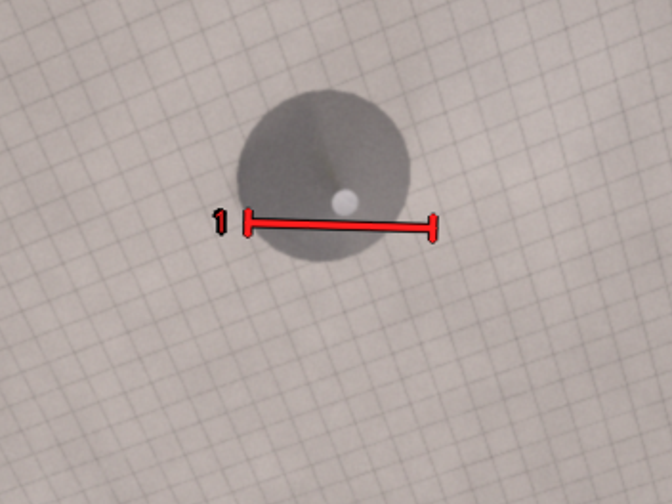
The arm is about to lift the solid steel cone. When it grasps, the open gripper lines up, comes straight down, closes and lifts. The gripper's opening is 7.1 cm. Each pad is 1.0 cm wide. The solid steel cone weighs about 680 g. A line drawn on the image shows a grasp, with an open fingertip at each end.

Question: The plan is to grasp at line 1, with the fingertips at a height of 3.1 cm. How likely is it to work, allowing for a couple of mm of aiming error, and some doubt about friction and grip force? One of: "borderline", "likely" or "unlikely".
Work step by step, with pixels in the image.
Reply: Open fingertips: [248, 222] and [432, 228]
Way in: clear.
The fingers overlap it by 1.7 cm from their tips.
They meet a corner or a slope.
That's too steep for friction to hold.
Answer: unlikely
